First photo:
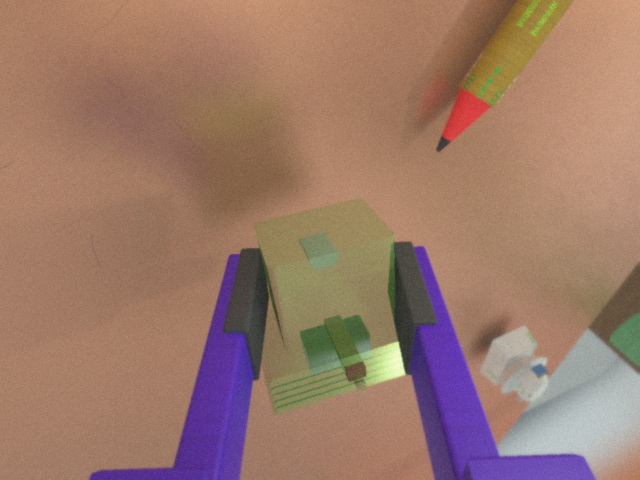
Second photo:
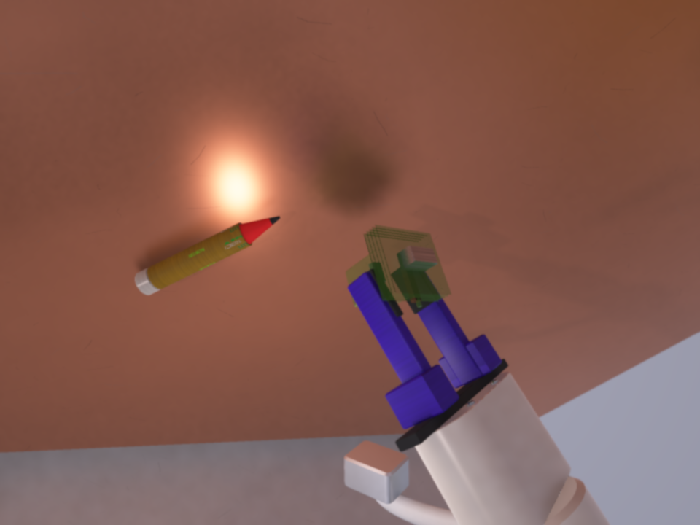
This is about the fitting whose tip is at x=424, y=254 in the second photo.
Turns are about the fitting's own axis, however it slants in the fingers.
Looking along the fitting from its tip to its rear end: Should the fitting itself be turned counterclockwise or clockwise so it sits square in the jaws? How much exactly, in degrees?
counterclockwise, 15°

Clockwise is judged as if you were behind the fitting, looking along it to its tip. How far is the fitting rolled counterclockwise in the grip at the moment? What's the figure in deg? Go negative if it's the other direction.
15

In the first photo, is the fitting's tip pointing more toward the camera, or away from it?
away
